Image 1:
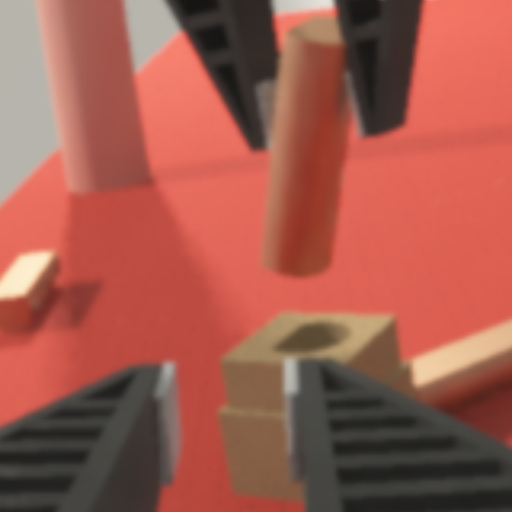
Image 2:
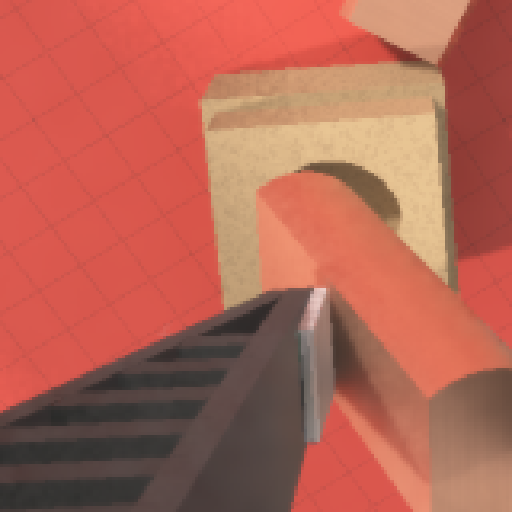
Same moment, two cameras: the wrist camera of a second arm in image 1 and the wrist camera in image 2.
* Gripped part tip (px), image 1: (294, 257)
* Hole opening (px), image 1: (309, 337)
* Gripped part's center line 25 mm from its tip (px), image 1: (305, 164)
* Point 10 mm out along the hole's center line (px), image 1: (303, 298)
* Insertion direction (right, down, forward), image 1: [0.12, 0.95, 0.28]
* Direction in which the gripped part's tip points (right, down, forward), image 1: [-0.14, 0.85, 0.51]
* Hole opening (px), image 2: (332, 230)
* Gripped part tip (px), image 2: (299, 238)
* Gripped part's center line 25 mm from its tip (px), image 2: (364, 316)
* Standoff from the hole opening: 18.6 mm
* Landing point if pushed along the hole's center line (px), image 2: (305, 201)
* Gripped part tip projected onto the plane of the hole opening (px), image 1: (305, 329)
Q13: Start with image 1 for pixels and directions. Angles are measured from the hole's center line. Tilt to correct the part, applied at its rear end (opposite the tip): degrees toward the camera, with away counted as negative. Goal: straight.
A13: -16°
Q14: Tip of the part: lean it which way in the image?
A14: Right
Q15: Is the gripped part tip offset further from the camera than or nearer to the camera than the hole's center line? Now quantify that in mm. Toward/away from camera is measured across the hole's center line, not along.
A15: Further, 5.7 mm
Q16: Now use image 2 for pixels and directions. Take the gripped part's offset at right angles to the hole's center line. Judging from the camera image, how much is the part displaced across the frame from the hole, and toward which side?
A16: 4.3 mm toward the left
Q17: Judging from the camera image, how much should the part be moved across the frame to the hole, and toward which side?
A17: 4.3 mm toward the right
